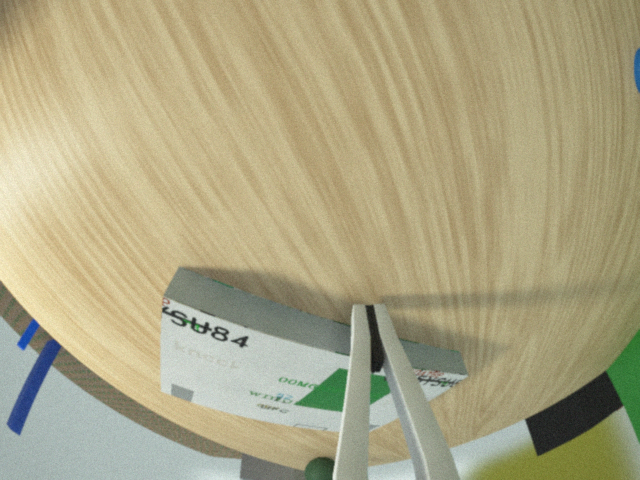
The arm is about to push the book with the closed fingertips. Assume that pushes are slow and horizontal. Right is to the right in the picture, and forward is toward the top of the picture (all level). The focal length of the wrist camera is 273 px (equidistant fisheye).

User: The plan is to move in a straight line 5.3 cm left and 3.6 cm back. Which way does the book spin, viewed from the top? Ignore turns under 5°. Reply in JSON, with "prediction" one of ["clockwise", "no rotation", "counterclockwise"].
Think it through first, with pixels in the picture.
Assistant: The push goes from (367, 311) to (274, 349).
In the picture, it goes mostly left.
The center of mass is at (303, 386). Projected to the push's height, it's at (303, 381).
The push's line passes above the center of mass.
Pushing left, above the center of mass, turns it counterclockwise.
Answer: {"prediction": "counterclockwise"}

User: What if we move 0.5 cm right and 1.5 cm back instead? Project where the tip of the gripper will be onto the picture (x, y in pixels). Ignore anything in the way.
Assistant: (372, 327)

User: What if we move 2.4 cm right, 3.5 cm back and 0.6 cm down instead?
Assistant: (397, 337)
